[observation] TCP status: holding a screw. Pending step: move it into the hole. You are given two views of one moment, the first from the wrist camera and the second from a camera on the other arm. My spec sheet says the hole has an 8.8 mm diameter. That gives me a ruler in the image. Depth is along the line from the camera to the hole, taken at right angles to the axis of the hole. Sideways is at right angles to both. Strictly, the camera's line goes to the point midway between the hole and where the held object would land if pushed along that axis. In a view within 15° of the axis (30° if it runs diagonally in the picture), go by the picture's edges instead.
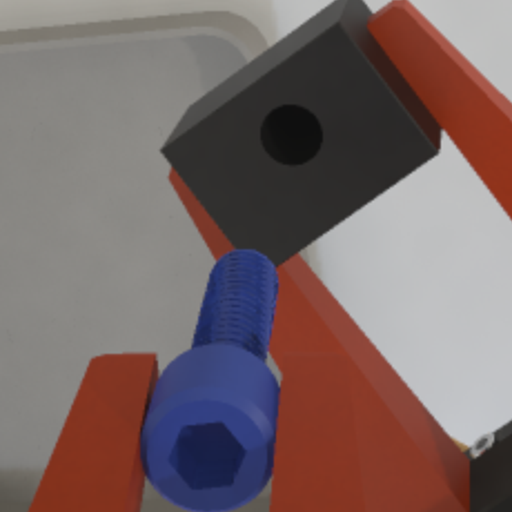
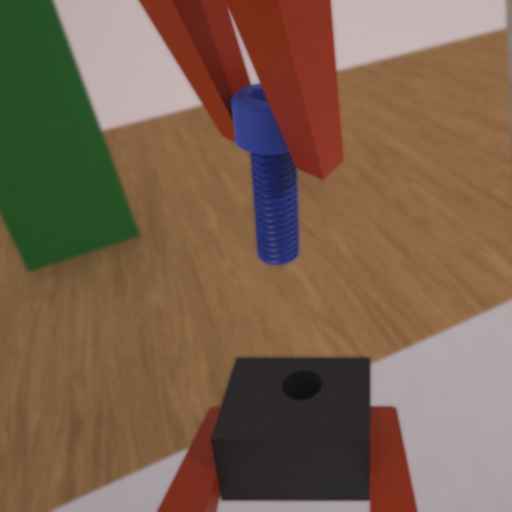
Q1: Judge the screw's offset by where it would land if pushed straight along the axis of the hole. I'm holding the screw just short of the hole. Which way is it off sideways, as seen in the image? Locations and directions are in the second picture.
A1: Left.

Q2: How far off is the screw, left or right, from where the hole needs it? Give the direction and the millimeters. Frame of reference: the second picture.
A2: 3 mm left

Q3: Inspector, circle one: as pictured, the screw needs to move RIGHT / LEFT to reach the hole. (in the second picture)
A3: Right

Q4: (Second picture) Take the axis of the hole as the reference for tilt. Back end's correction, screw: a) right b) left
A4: b

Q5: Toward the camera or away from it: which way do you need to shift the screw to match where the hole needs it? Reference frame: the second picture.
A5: Away

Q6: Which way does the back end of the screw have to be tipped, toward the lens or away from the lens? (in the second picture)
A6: Away from the lens

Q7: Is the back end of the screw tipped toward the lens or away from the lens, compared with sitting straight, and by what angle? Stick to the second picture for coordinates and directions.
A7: Toward the lens, 5°

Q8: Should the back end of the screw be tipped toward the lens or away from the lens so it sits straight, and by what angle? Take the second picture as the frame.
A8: Away from the lens, 5°
